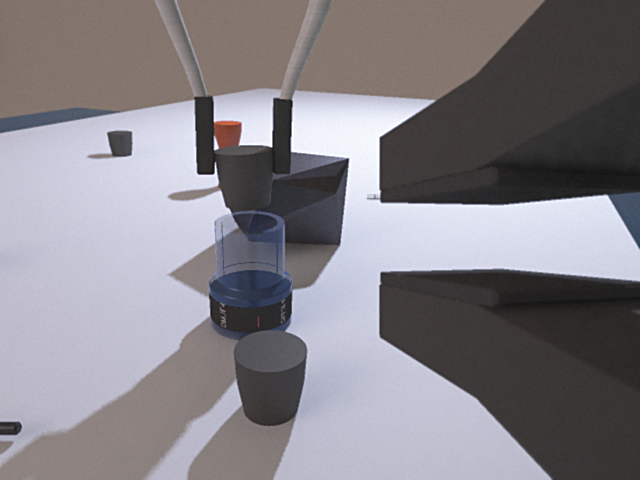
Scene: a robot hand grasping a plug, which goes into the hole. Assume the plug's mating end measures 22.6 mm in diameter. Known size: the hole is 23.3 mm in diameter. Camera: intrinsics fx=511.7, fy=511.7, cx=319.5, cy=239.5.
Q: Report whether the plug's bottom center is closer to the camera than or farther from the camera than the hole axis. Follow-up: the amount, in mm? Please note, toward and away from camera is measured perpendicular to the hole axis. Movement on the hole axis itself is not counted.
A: Farther, 6.3 mm

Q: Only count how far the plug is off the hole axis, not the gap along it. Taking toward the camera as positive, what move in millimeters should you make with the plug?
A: 6.3 mm

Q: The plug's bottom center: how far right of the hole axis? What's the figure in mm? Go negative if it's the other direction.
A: -0.7

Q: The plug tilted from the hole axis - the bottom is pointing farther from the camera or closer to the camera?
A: Closer

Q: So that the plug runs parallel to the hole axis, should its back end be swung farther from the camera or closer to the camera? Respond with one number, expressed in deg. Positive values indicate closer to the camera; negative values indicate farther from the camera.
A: 2

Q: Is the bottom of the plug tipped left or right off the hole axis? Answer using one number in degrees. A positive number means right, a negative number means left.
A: 3
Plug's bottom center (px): [247, 204]
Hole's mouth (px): [249, 222]
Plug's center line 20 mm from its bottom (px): [243, 156]
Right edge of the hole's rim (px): [277, 221]
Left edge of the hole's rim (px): [221, 222]
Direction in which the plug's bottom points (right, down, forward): [0.03, 0.94, 0.34]
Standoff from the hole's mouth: 5.9 mm
